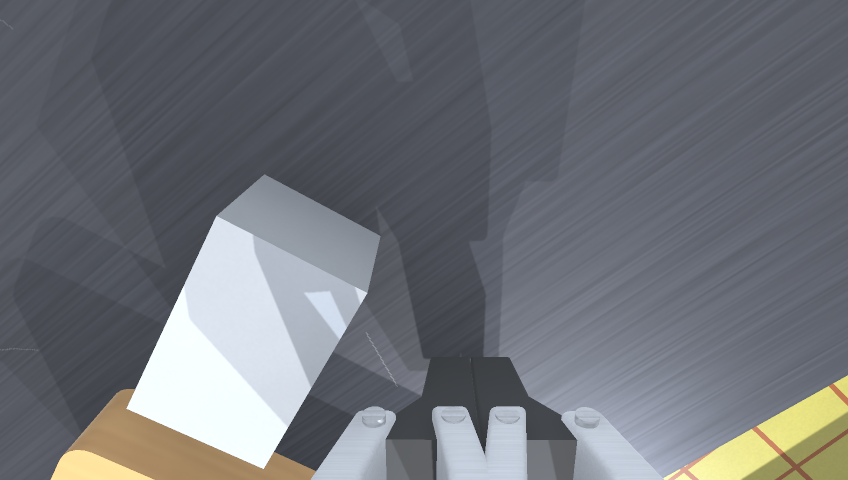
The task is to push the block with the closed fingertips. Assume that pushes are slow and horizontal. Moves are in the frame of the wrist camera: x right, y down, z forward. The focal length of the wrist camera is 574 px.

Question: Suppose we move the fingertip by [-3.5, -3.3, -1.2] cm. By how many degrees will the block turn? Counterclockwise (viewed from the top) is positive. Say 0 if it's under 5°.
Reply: 30

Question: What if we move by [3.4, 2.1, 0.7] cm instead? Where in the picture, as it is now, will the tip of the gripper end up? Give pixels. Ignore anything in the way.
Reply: [603, 470]
